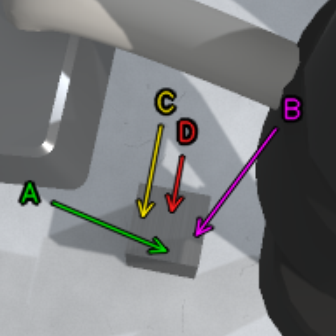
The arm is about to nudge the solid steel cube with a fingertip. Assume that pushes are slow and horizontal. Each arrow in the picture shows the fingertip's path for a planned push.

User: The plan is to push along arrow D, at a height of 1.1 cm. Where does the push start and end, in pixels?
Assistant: From (182, 156) to (172, 210)

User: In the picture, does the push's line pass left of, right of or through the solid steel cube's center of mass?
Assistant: Through it

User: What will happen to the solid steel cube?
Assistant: It slides along with almost no turn.
